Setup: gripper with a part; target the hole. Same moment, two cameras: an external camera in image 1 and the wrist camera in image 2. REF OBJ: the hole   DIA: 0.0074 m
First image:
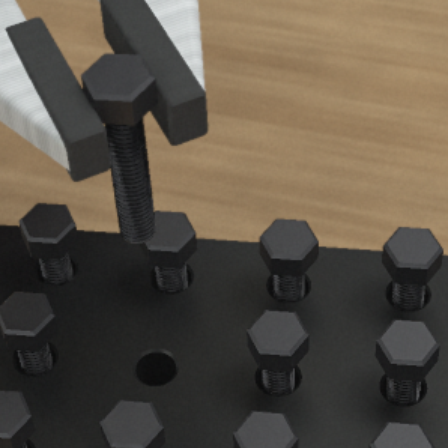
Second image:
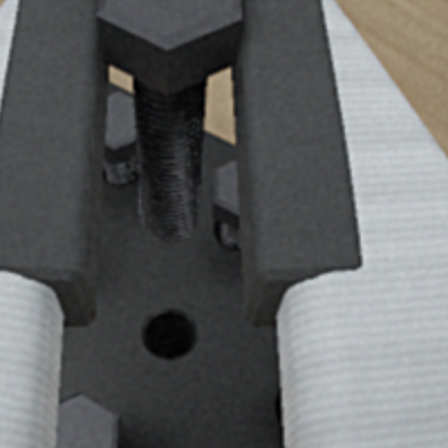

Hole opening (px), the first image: x=155, y=367
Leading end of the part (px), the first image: x=138, y=230
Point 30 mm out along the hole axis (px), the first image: x=142, y=264
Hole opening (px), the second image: x=169, y=333
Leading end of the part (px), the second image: x=169, y=218
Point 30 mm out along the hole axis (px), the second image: x=169, y=253
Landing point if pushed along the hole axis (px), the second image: x=169, y=333
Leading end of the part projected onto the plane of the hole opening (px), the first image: x=155, y=367
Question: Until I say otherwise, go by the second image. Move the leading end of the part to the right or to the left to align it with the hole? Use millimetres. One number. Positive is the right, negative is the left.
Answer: 0
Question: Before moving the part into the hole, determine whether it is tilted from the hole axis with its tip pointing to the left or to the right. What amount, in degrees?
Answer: 0°
